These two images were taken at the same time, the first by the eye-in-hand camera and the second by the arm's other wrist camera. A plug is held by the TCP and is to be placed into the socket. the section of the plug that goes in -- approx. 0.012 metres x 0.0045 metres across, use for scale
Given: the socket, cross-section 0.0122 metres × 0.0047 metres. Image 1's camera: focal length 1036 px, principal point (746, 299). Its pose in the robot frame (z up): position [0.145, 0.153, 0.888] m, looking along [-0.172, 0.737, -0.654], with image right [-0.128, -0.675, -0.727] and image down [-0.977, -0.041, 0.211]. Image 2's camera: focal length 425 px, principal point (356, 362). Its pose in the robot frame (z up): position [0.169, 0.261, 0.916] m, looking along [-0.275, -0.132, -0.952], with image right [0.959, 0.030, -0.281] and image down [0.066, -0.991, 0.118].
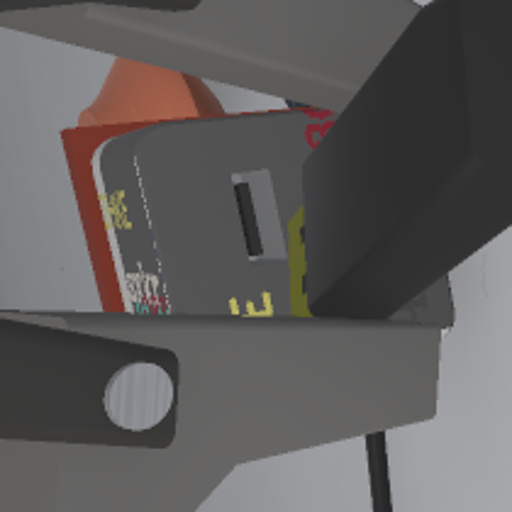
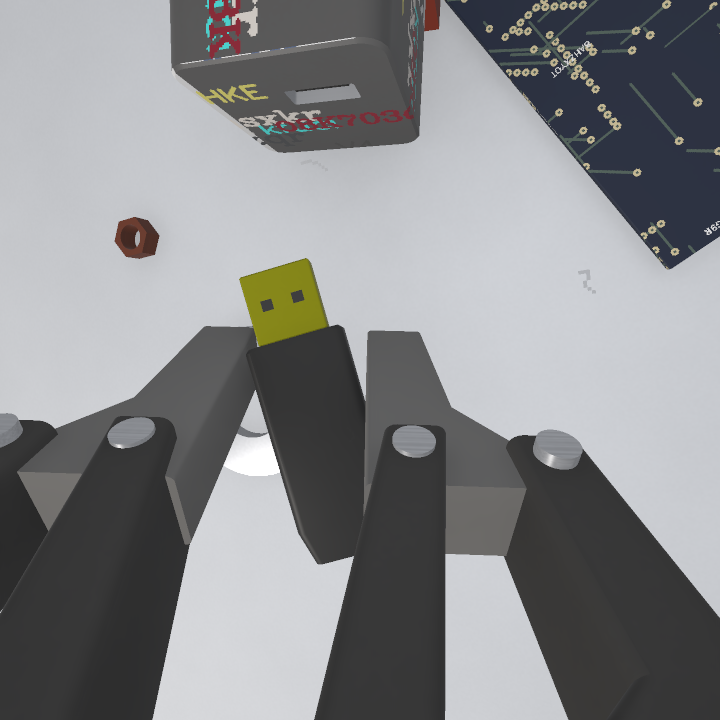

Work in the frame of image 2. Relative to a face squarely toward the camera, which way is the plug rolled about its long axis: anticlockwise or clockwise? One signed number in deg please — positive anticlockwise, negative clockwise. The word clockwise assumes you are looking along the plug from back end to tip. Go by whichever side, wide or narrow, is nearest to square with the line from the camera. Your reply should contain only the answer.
9
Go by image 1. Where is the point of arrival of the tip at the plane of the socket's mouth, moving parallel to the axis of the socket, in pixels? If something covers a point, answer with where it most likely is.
(227, 270)
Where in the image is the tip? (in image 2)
(275, 269)
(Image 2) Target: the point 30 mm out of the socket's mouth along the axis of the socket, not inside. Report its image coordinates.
(319, 275)
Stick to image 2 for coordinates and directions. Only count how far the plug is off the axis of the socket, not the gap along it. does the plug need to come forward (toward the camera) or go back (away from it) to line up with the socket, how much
back, 2.4 mm
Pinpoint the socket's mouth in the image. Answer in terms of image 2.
(322, 94)
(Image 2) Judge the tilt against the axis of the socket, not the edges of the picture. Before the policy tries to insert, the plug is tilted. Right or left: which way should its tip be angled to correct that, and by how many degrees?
Right, 17 degrees
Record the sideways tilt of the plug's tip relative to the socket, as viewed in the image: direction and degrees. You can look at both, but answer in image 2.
Left, 17°
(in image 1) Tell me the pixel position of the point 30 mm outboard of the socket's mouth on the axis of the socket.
(349, 213)
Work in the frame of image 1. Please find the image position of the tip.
(311, 275)
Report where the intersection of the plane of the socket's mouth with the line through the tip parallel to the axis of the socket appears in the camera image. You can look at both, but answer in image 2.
(276, 82)
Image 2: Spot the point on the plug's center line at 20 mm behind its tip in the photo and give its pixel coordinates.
(308, 382)
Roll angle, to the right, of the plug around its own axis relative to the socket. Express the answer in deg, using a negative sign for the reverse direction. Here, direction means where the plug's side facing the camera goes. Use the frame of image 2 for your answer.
15
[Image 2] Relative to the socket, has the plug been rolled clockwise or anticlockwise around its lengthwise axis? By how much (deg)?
15° clockwise
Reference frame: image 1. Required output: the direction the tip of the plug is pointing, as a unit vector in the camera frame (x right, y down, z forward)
[-0.60, 0.27, 0.75]
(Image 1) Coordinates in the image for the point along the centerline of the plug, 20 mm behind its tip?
(372, 214)
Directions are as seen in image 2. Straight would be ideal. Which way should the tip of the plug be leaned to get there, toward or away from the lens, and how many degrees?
Toward the lens, 8°
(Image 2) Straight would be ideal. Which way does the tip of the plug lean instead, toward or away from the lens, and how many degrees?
Away from the lens, 8°
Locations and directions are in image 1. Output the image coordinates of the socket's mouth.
(259, 218)
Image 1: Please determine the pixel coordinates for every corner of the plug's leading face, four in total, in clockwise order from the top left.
(287, 221), (330, 224), (335, 330), (290, 329)
